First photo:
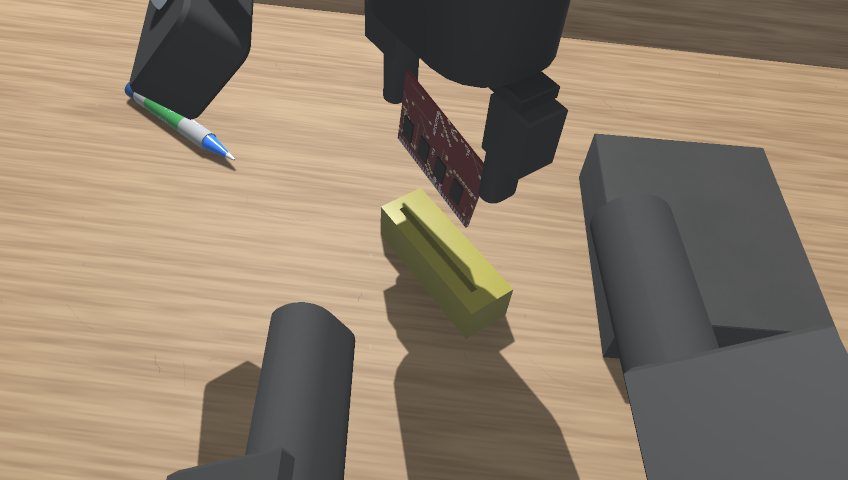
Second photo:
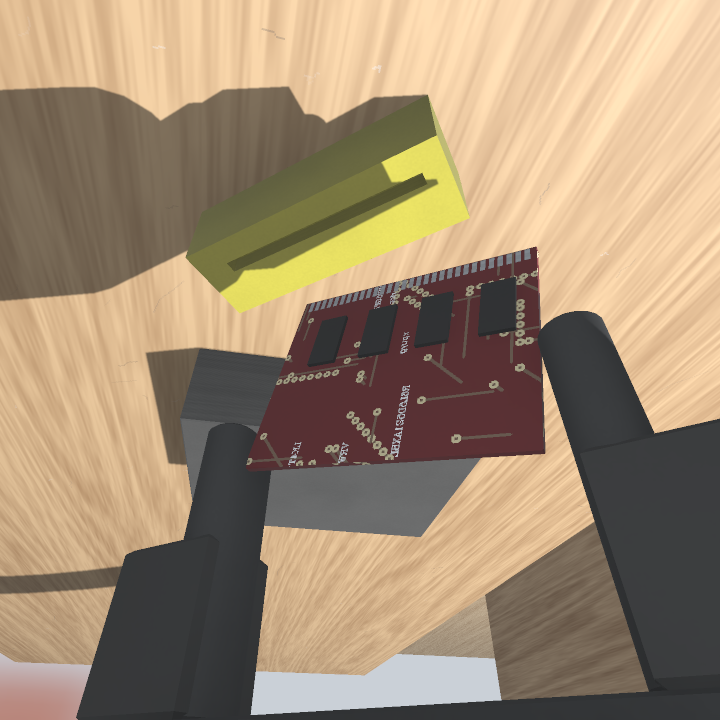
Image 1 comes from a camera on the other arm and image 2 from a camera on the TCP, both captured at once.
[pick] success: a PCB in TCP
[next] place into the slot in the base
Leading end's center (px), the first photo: (431, 181)
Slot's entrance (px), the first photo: (436, 247)
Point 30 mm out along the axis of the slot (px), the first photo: (441, 209)
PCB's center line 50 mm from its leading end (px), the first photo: (445, 121)
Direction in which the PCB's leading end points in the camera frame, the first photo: [-0.12, 0.46, 0.88]
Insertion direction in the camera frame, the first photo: [-0.06, 0.63, 0.78]
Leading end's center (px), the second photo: (409, 280)
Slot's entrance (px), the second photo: (320, 226)
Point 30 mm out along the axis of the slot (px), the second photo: (313, 297)
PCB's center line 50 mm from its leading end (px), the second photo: (373, 454)
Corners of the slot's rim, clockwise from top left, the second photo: (226, 263), (422, 172), (427, 184), (234, 271)
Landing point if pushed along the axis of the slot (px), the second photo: (403, 223)
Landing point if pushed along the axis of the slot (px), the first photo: (428, 212)

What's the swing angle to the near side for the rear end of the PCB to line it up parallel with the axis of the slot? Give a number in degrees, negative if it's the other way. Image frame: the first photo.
-10.9

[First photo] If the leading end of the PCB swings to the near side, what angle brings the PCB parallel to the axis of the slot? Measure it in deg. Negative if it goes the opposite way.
10.9

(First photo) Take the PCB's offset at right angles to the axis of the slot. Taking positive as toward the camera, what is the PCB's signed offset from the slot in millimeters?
-23.2 mm

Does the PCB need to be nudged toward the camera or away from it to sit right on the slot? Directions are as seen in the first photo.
Toward it

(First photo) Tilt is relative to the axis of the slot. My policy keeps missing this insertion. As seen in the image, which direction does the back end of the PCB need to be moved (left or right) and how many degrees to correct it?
Left, 4.2 degrees

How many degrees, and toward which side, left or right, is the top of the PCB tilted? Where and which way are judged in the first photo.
4.2 degrees, right

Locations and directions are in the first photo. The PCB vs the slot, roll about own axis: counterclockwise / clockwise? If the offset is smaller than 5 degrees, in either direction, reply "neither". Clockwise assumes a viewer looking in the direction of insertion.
neither
